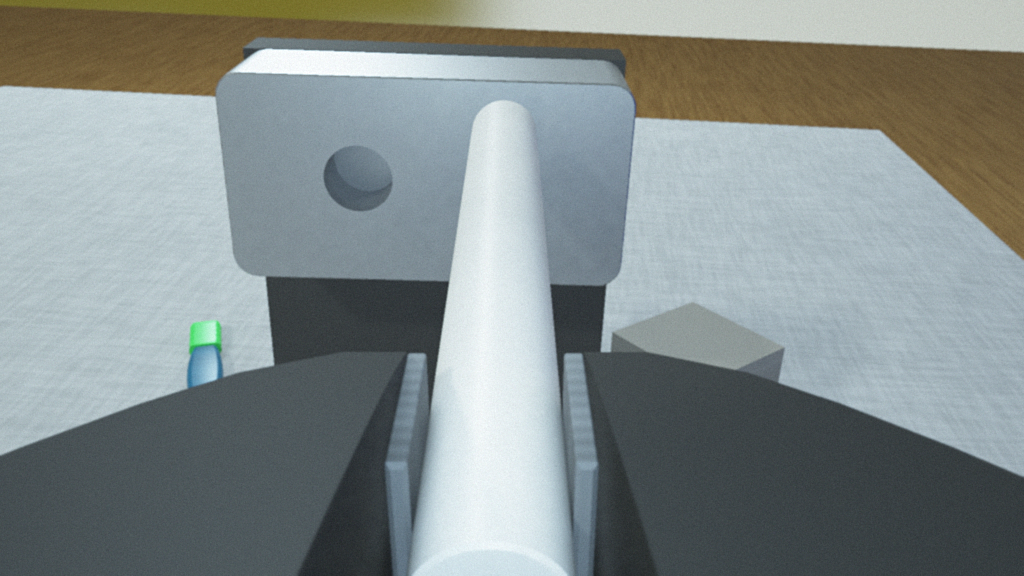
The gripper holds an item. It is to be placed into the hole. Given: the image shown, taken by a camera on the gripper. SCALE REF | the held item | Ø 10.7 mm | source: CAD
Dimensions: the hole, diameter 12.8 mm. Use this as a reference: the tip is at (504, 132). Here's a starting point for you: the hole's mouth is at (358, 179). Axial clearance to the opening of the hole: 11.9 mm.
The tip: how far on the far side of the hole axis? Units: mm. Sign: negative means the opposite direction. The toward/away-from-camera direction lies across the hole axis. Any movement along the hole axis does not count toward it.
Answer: -19.9

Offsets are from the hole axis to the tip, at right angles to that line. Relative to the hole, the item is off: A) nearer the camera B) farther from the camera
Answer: A

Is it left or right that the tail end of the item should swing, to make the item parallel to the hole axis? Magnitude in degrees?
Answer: 0.0 deg

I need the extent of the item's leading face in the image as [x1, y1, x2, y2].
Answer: [472, 100, 535, 162]

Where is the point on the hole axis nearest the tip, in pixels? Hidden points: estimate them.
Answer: (347, 201)

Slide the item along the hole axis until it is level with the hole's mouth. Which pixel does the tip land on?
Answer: (504, 113)
